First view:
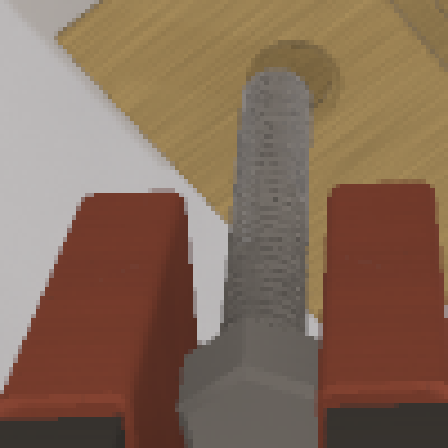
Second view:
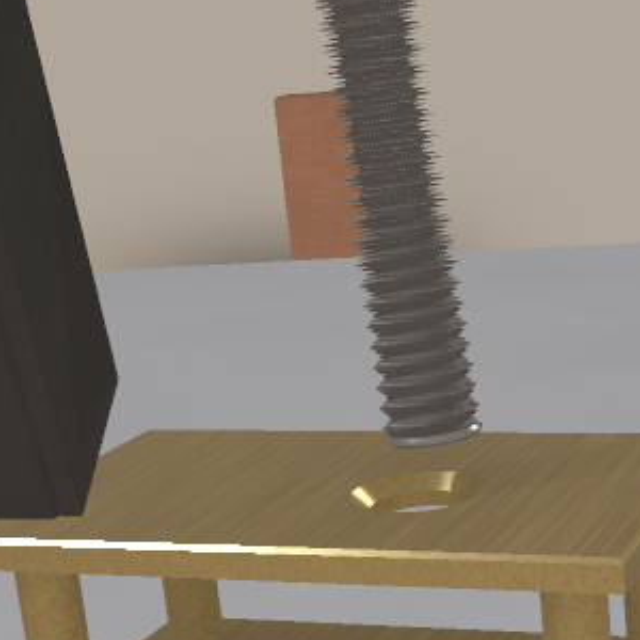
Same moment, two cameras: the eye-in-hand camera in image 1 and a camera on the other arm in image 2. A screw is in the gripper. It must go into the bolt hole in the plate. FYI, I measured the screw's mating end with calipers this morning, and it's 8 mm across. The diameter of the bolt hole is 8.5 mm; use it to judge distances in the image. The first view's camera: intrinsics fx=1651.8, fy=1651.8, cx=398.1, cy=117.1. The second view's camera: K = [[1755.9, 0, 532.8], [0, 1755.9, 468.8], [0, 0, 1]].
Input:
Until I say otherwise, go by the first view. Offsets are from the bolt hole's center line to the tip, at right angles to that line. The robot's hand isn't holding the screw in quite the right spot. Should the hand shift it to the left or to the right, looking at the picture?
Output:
It should shift it to the right.
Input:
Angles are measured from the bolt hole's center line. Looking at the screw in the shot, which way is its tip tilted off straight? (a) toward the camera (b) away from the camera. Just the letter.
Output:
a
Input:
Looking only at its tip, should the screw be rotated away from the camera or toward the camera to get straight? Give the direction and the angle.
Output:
Away from the camera, 5°
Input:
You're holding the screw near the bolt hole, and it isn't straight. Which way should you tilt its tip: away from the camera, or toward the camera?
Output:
away
